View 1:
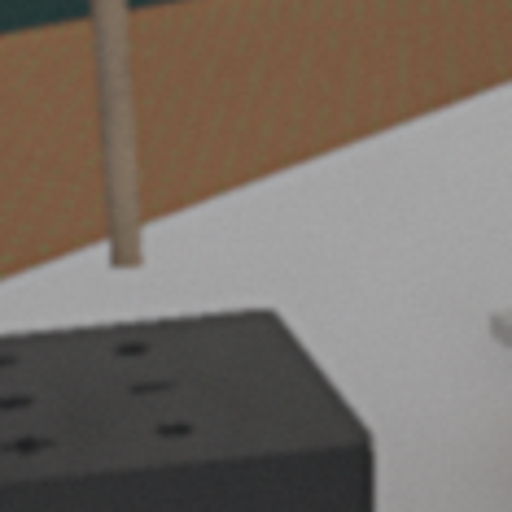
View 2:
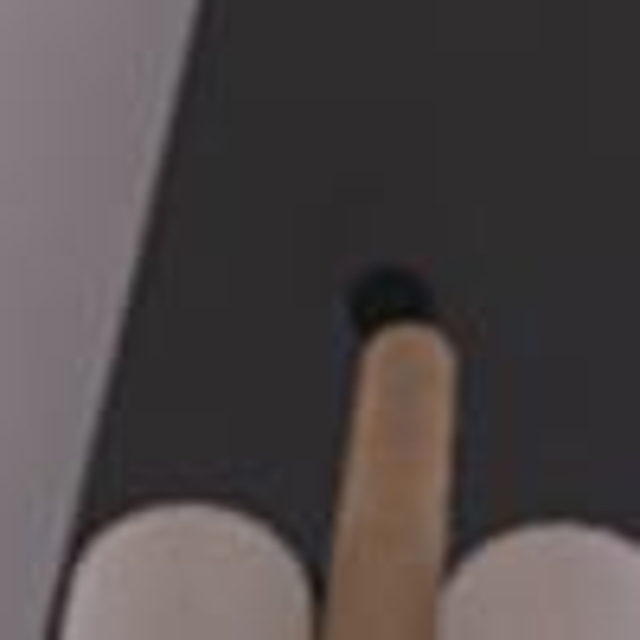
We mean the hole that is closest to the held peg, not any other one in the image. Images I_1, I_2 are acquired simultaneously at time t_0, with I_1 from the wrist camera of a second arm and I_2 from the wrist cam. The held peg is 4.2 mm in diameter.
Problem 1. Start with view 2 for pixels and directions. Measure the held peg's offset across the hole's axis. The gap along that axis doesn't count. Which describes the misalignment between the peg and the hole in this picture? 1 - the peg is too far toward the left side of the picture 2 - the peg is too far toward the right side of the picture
2

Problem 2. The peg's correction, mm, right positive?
-0.9 mm

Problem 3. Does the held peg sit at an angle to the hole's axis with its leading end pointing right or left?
right

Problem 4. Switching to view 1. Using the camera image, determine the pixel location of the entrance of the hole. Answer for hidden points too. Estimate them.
[130, 349]

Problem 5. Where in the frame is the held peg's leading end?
[127, 265]

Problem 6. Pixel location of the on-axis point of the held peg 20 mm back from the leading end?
[115, 109]

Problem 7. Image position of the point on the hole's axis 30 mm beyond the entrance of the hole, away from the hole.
[115, 120]

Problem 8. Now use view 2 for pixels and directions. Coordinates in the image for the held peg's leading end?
[408, 366]

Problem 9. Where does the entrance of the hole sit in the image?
[388, 312]

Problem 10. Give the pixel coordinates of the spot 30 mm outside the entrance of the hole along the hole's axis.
[392, 468]

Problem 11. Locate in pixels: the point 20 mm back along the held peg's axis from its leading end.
[397, 477]

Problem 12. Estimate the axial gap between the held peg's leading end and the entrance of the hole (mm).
11.4

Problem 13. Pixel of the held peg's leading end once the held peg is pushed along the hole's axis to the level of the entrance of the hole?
[406, 313]

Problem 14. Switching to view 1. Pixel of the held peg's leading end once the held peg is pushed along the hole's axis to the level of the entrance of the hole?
[132, 350]

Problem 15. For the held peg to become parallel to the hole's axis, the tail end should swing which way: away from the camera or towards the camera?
towards
